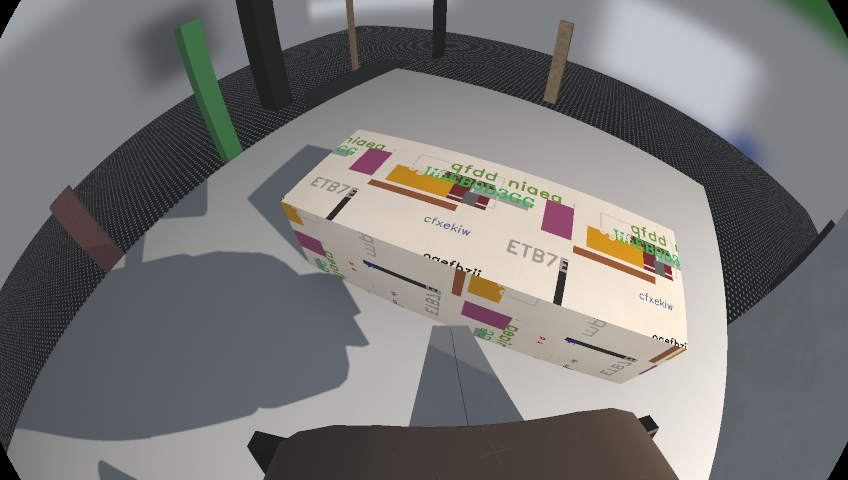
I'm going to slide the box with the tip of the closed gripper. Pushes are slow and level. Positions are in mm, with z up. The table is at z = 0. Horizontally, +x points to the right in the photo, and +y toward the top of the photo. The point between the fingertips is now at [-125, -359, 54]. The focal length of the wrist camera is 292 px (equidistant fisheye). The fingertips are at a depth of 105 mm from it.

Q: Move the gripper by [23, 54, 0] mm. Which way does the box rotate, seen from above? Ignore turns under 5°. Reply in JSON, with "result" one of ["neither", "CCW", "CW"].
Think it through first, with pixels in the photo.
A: The push goes from [448, 344] to [490, 235].
In the photo, it goes mostly up.
The center of mass is at [490, 250]. Projected to the push's height, it's at [498, 221].
The push's line passes through the center of mass.
Pushing up, through the center of mass, slides it with almost no turn.
Answer: {"result": "neither"}
